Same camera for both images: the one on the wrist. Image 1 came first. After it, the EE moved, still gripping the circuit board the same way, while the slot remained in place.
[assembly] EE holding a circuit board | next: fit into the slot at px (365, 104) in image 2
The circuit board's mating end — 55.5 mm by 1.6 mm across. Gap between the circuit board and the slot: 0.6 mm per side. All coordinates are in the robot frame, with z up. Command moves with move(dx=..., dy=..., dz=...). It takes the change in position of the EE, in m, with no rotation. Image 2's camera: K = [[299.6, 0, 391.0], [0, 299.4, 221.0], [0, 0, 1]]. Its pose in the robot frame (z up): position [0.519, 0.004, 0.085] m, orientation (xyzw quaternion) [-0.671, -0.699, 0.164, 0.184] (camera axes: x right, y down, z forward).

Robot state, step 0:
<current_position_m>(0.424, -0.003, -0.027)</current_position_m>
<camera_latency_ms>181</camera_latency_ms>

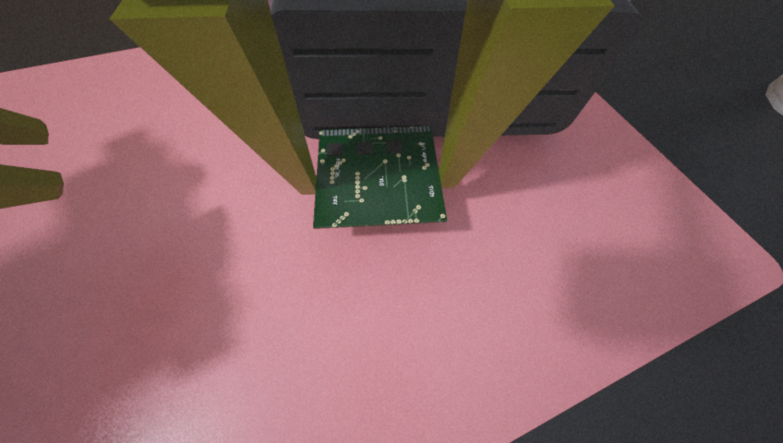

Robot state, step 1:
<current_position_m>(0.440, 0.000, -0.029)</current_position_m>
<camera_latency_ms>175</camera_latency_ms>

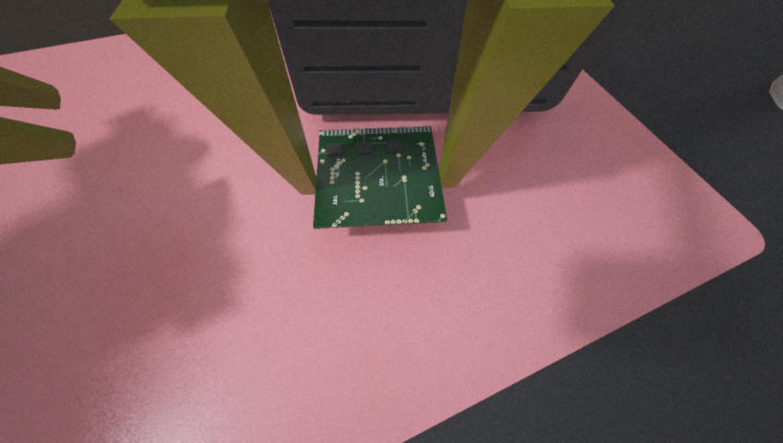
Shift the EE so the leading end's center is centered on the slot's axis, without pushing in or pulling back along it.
move(dx=0.000, dy=-0.005, dz=-0.004)
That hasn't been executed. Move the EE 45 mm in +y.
move(dx=0.000, dy=0.045, dz=0.000)
